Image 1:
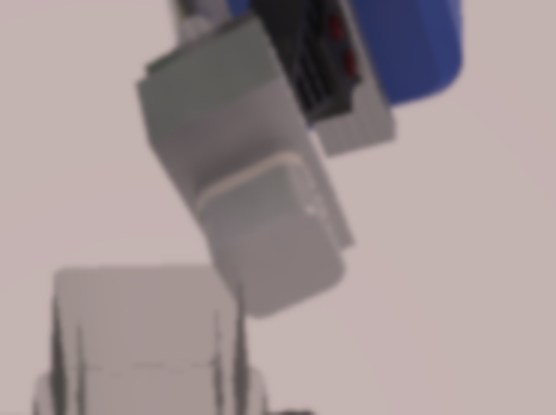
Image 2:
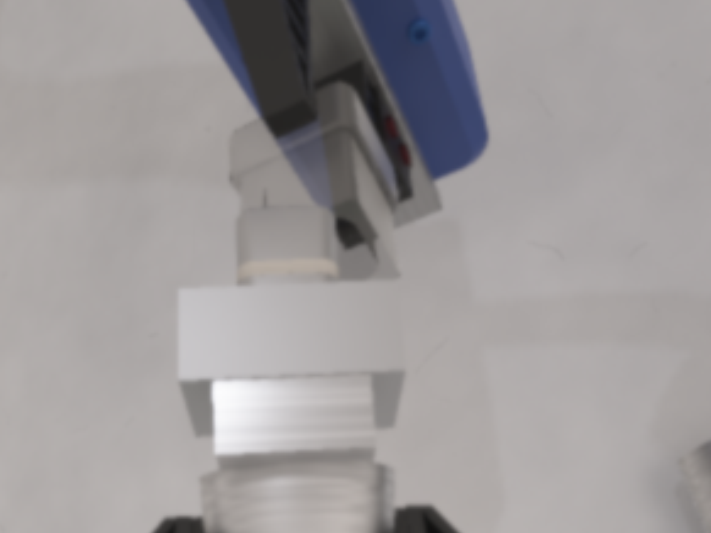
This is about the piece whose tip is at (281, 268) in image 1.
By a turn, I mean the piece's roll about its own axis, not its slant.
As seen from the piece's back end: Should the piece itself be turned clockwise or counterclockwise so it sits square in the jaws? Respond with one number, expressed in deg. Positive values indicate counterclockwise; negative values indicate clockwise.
0
